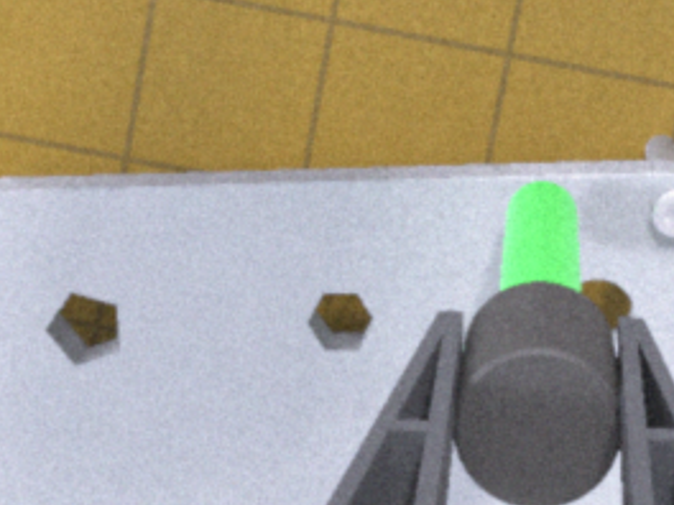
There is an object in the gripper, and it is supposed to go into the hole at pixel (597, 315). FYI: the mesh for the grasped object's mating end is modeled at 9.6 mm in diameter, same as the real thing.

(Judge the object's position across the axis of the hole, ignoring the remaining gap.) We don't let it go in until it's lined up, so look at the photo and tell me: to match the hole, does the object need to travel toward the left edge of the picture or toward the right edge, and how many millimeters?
Toward the right edge, 7 mm
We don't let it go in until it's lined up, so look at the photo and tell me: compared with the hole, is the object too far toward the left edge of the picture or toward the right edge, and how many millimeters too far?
Toward the left edge, 7 mm
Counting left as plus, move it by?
-7 mm
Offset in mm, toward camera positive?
16 mm
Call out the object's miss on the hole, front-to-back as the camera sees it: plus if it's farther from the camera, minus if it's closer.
-16 mm
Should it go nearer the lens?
No
